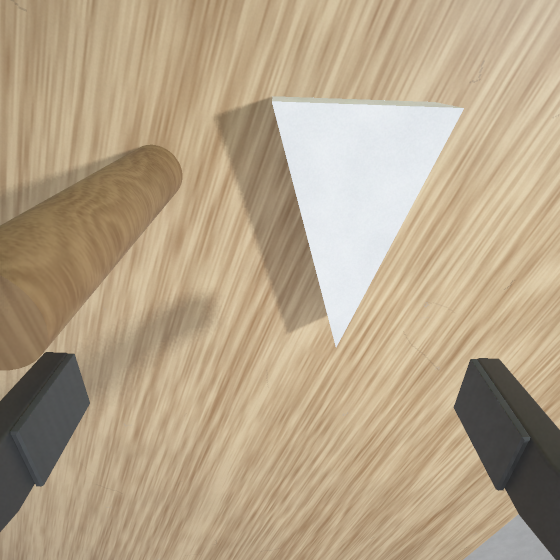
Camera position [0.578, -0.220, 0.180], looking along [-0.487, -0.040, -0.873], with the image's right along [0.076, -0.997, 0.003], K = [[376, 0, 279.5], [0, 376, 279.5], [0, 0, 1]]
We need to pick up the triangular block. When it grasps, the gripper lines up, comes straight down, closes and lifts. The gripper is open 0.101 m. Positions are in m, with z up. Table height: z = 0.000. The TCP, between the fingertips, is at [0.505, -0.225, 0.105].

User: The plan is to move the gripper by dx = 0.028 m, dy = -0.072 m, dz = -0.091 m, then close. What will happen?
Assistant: A finger hits the triangular block on the way in.

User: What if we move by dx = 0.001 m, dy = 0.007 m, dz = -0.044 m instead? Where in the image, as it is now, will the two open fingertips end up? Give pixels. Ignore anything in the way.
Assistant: [117, 288] and [392, 293]

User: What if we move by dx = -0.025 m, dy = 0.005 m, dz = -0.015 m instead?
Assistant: [102, 401] and [406, 405]

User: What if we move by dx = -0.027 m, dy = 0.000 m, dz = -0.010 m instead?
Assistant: [112, 420] and [422, 423]
